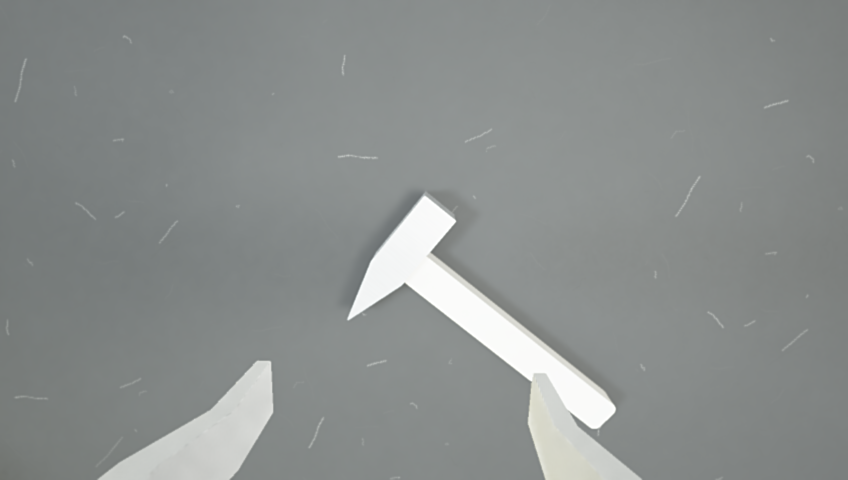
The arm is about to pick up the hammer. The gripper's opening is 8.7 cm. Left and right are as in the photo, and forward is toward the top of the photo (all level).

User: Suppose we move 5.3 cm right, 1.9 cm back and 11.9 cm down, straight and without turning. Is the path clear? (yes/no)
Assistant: yes

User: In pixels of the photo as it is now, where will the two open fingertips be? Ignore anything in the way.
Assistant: (433, 311) and (581, 317)

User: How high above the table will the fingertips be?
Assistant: 5.4 cm

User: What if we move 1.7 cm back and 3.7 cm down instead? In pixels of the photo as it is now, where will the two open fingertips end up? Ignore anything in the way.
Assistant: (305, 379) and (511, 387)

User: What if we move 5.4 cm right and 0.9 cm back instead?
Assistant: (432, 415) and (692, 426)

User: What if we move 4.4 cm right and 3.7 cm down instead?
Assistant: (409, 341) and (621, 350)

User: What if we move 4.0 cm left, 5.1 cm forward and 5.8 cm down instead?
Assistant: (219, 210) and (418, 217)
